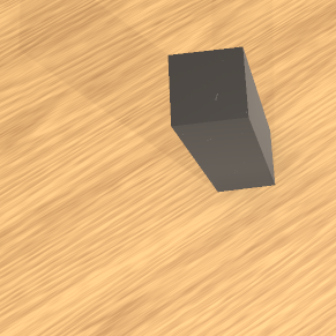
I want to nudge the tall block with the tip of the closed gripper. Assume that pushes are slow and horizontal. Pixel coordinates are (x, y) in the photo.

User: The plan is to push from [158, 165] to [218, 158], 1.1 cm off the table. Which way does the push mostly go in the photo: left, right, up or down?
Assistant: right

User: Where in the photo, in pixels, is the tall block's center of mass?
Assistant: [228, 128]

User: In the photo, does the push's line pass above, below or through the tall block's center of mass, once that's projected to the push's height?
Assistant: Through it

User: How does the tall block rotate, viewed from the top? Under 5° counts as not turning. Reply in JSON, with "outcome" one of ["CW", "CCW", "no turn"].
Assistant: {"outcome": "no turn"}
